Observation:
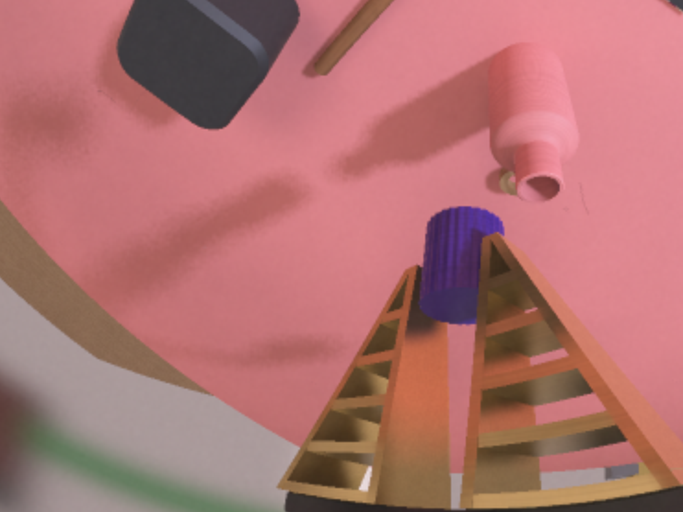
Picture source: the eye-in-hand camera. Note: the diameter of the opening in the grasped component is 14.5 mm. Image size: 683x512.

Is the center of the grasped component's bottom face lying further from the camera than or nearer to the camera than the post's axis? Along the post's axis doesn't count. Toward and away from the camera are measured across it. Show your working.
Leading end at (465, 229), post at (540, 189)
Gap along the axis ≈ 7.6 mm
Pushed straight on, it lands at (466, 207)
Its miss has a component of 14.2 px further from the camera
Scale that way ≈ 2.41 px/mm
Offset = 14.2 / 2.41 = 5.9 mm
Answer: further

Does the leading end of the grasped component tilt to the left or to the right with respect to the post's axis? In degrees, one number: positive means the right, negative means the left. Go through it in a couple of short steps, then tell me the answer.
Leading end at (465, 229)
20 mm back along its center line: (463, 298)
If it were straight, that would be at (463, 298)
The difference has a component of 0.0 px to the left
At about 4.3 px/mm, that's 0.0 / 4.3 = 0.0 mm
Its rear end leans asin(0.0 / 20) = 0° that way
Answer: 0

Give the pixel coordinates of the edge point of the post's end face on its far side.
(539, 204)
